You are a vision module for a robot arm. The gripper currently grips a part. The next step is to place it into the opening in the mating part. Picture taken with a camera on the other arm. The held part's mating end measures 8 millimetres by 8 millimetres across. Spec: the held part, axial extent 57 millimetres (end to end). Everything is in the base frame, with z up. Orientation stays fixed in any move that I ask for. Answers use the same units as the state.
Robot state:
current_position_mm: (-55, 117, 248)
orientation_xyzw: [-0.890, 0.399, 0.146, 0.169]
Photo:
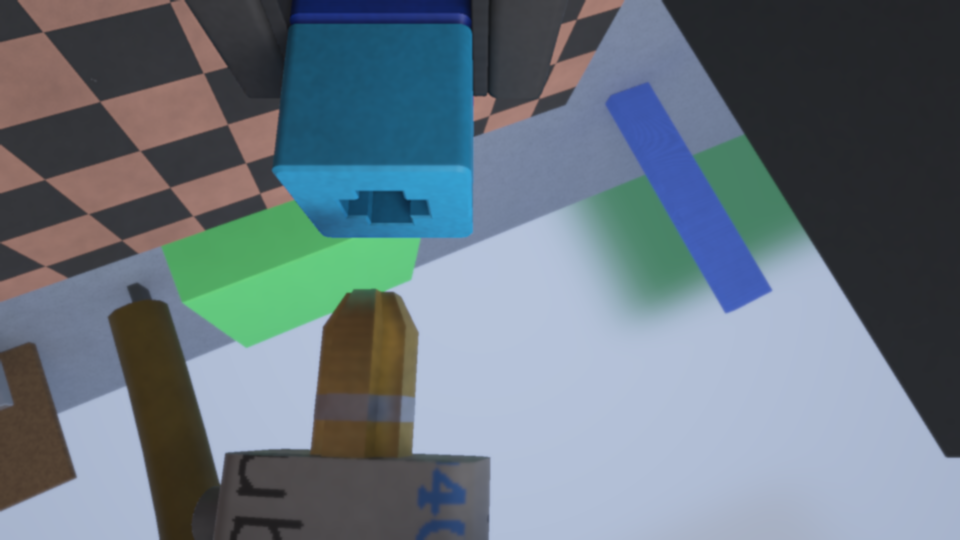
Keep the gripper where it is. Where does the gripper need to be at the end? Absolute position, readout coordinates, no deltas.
(-55, 117, 248)
